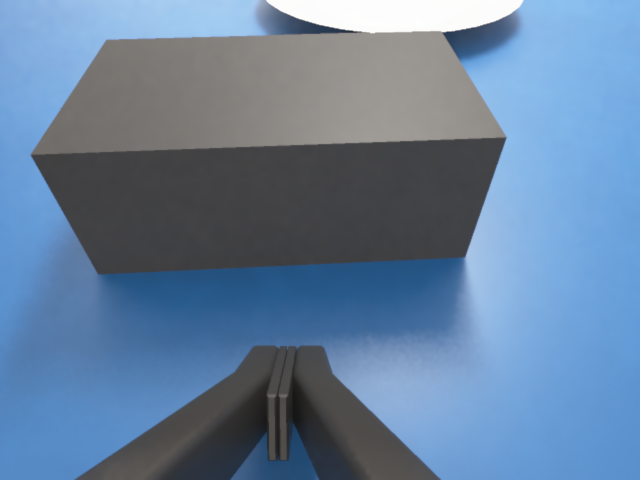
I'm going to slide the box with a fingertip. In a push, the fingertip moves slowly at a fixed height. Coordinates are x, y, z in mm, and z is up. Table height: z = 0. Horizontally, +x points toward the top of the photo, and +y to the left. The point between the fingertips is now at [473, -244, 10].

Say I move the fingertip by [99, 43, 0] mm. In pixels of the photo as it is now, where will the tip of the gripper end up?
[202, 169]

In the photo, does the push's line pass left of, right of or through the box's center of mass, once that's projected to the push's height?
Left of it

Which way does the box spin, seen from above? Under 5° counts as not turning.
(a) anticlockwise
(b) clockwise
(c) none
b

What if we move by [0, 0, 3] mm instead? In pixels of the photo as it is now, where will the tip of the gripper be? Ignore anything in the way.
[287, 365]

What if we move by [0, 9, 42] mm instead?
[238, 283]

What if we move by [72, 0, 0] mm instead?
[296, 207]

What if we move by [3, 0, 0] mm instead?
[287, 361]

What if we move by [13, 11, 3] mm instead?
[255, 328]
